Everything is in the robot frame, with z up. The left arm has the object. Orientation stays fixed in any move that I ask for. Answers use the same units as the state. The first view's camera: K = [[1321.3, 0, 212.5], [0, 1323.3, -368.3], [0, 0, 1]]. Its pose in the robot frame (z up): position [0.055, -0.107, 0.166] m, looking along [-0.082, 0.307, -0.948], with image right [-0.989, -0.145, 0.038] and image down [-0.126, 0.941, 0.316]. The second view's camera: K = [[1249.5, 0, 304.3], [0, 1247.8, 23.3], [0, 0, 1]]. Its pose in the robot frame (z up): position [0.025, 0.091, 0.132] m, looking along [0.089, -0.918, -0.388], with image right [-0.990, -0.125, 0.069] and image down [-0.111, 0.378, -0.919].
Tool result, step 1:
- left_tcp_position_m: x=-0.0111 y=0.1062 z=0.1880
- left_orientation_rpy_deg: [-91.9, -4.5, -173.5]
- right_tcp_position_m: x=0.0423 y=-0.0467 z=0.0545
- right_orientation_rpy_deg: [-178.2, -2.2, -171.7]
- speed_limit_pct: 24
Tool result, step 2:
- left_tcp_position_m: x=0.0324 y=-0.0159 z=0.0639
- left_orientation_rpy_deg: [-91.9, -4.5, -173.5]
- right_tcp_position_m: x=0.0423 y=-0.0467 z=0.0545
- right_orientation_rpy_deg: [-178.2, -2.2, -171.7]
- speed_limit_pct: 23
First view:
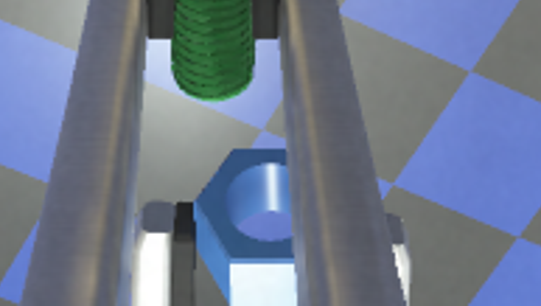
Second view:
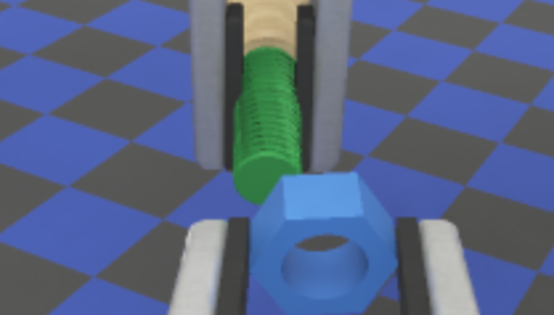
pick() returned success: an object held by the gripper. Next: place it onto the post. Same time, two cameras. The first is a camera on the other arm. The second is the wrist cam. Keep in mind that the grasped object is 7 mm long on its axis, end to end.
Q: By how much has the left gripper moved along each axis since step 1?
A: x=0.0435 y=-0.1221 z=-0.1241

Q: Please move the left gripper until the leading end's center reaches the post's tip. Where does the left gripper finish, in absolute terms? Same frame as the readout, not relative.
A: x=0.0395 y=-0.0275 z=0.0610
